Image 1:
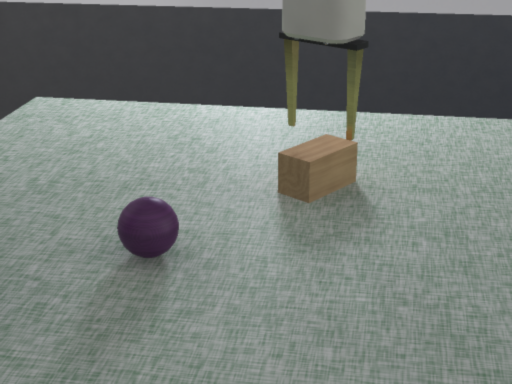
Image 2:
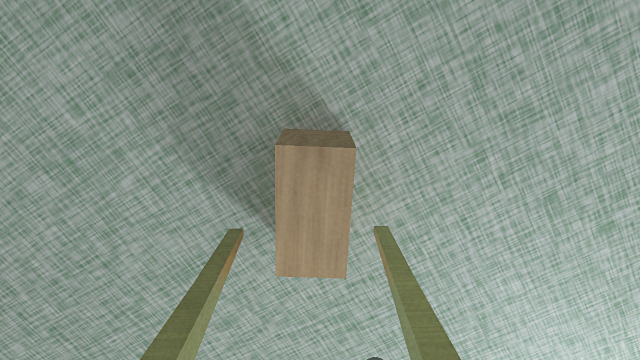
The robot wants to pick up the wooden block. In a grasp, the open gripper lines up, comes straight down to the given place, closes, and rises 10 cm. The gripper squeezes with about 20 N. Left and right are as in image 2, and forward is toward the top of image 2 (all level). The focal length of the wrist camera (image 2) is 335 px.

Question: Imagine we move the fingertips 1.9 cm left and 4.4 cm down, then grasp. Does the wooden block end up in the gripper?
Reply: No.

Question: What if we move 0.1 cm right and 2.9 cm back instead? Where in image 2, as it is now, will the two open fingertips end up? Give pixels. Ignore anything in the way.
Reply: [248, 281] and [371, 279]

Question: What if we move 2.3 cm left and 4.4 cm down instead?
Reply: [221, 196] and [325, 194]

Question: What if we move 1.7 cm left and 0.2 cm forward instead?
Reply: [208, 227] and [339, 225]

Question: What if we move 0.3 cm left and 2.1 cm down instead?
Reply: [246, 213] and [363, 211]

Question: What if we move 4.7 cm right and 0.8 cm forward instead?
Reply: [338, 216] and [471, 214]
